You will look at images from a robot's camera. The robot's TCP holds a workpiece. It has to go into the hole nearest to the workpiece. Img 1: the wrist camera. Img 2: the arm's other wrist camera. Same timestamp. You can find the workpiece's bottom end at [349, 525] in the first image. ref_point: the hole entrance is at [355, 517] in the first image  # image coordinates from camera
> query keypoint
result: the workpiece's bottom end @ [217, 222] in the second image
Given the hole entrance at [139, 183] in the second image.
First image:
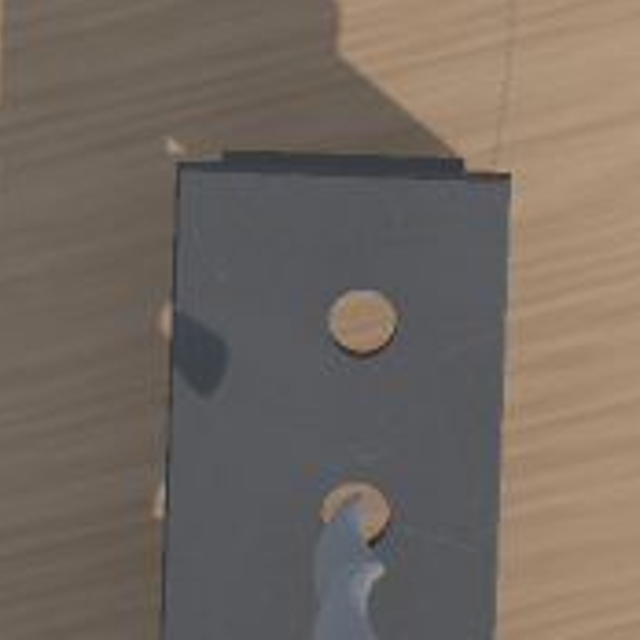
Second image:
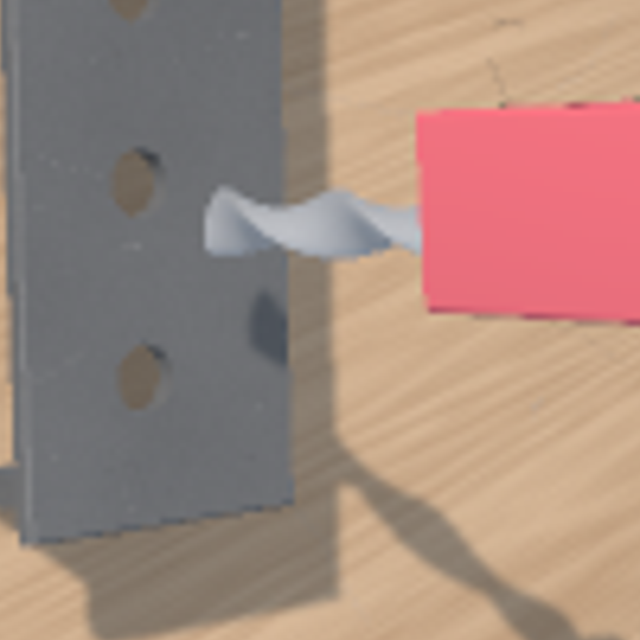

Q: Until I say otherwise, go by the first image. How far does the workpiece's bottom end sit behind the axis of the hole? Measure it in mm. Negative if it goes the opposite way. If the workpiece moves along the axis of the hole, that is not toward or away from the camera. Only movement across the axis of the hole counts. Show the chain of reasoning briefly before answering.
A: The first image: leading end at [349, 525], hole at [355, 517]
The second image: leading end at [217, 222], hole at [139, 183]
Let g be the gap along the axis, d the offset away from the first image's camera, and s the offset to the right in the first image
s ≈ -0.5 mm
In the first image it looks 0.6 mm out along the axis: 0.38 g + 0.93 d = 0.6
In the second image it looks 6.6 mm out along the axis: 0.6 g - 0.05 d - 0.8 s = 6.6
Solving: g = 10.0 mm, d = -3.5 mm
=> -3.5
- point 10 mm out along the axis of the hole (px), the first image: [355, 565]
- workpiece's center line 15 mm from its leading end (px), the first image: [349, 604]
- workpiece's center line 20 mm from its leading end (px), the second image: [377, 223]
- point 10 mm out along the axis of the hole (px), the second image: [209, 182]
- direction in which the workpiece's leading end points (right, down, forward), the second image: [-0.69, -0.02, 0.73]
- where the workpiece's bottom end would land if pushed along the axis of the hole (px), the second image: [146, 221]
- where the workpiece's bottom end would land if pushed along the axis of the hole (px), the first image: [349, 479]
